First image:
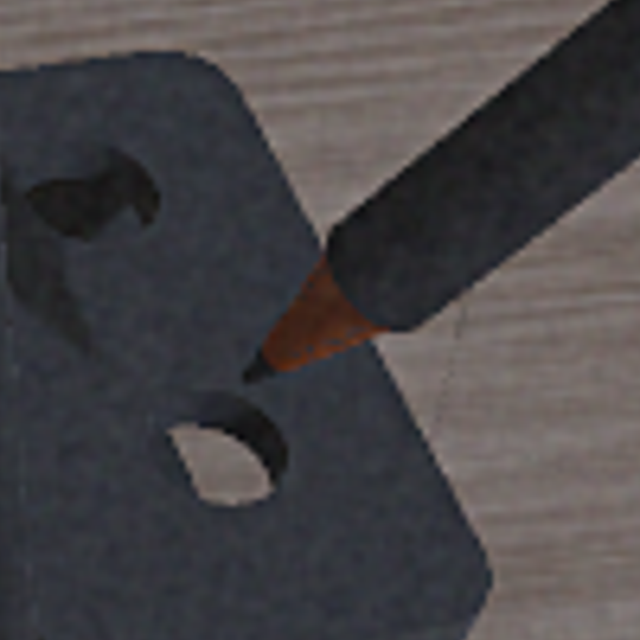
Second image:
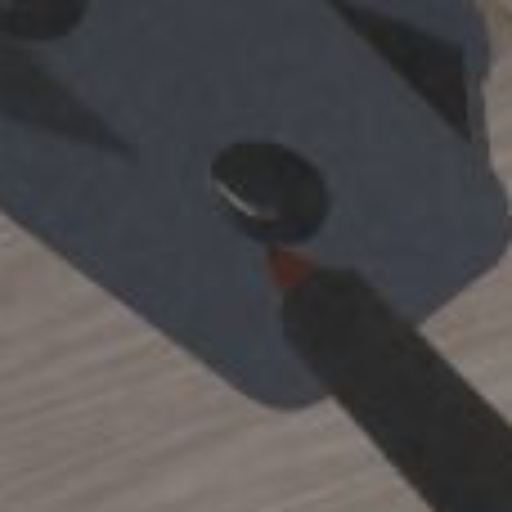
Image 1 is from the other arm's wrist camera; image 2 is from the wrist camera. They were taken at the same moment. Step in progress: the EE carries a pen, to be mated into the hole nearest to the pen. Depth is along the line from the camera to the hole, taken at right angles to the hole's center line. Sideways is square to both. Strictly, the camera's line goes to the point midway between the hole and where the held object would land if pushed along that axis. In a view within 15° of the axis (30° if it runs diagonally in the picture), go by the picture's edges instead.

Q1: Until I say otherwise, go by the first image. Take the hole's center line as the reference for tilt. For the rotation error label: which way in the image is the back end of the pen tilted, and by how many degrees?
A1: Right, 23°
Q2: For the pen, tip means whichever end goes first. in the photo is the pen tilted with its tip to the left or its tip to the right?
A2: left
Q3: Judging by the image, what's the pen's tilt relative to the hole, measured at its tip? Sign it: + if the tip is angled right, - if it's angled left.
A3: -23°
